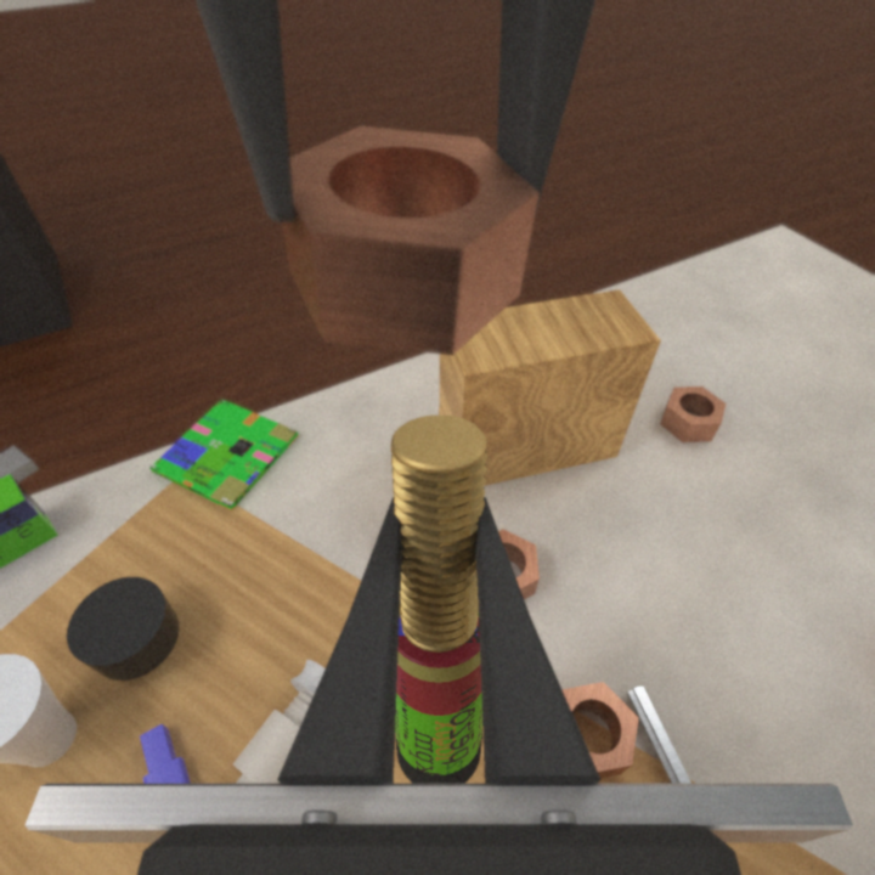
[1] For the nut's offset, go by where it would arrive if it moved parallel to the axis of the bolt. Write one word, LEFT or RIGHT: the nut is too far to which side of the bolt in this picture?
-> LEFT
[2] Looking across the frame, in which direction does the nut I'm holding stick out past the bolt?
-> To the left.
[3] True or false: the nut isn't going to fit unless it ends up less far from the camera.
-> False
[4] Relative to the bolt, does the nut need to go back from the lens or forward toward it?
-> Back from the lens, 5.3 mm.
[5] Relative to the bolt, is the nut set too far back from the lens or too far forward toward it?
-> Too far forward toward the lens, 5.3 mm.
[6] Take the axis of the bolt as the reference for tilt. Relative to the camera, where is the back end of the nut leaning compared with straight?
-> Toward the camera
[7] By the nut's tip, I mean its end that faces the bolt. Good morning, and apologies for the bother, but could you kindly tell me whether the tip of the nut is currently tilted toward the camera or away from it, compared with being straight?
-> Away
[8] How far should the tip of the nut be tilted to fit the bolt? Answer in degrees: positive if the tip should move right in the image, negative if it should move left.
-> +3°
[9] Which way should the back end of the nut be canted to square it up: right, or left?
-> It should be canted left.
